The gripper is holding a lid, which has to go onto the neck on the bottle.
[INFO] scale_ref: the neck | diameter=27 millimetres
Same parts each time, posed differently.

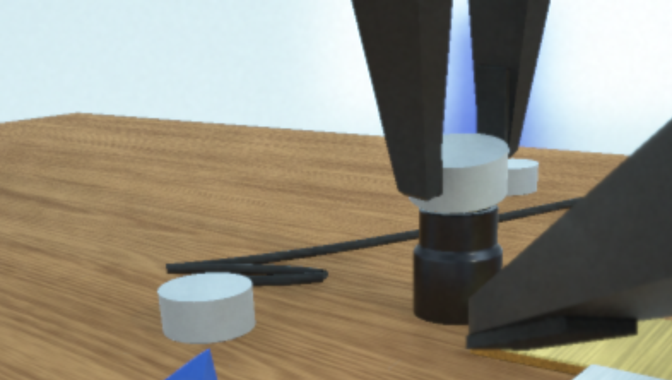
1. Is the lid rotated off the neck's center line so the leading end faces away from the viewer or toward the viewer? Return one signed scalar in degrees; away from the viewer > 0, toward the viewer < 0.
10
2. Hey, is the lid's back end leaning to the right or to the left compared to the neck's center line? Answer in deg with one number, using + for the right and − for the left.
-1
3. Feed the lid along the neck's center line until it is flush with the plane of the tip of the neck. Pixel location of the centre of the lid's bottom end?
(457, 207)

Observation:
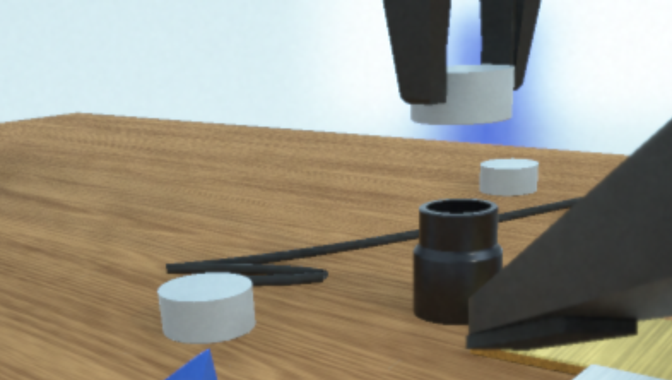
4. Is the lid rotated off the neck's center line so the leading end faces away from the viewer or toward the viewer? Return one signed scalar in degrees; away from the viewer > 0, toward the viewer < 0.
0
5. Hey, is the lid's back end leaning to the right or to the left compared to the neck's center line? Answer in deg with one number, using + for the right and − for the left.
0
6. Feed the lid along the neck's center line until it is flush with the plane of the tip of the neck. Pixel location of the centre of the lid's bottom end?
(458, 206)

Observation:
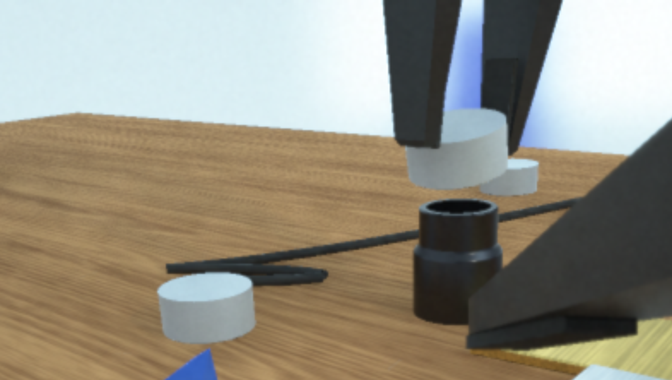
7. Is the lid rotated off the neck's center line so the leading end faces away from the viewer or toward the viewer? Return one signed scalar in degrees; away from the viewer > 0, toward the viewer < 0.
10
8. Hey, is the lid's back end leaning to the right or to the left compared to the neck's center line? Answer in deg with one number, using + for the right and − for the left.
-5
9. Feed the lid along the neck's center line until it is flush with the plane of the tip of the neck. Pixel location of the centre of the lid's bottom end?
(457, 208)

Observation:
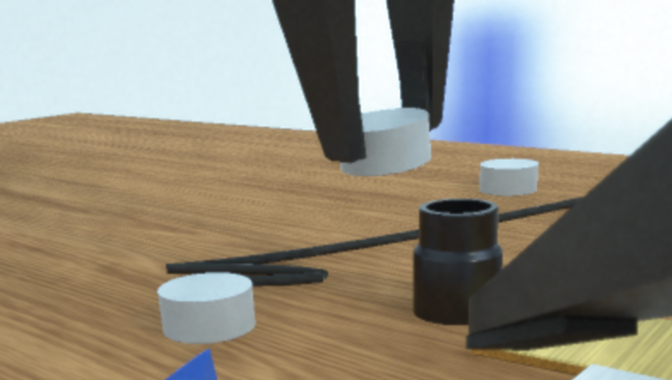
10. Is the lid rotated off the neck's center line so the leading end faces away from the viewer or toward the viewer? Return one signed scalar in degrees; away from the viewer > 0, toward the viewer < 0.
5
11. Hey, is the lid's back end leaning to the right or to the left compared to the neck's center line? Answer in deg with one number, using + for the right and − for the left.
-5
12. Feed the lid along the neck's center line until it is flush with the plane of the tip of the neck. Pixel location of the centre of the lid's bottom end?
(386, 196)

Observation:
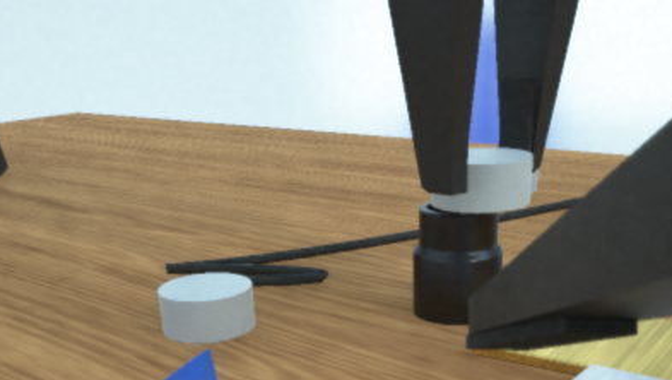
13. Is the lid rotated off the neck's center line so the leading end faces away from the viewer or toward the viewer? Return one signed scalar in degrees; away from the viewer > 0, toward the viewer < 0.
0
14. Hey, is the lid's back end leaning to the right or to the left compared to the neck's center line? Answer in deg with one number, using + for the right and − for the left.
0
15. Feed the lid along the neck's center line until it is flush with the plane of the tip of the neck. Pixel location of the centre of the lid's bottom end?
(479, 209)

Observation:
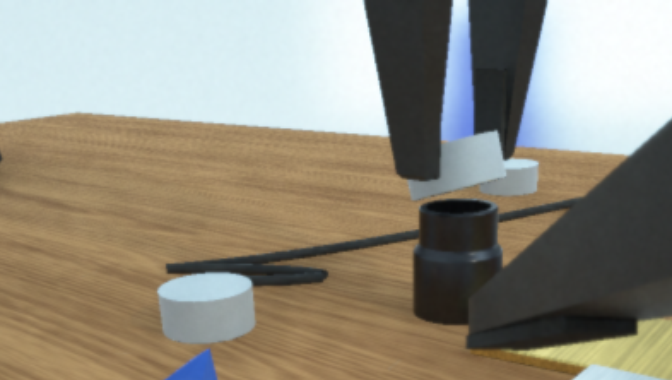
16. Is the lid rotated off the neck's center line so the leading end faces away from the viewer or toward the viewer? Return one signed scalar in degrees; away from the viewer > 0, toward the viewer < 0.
-12
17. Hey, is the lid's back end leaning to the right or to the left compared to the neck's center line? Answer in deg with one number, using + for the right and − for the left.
-13
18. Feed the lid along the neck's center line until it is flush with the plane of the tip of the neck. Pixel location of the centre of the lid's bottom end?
(458, 204)
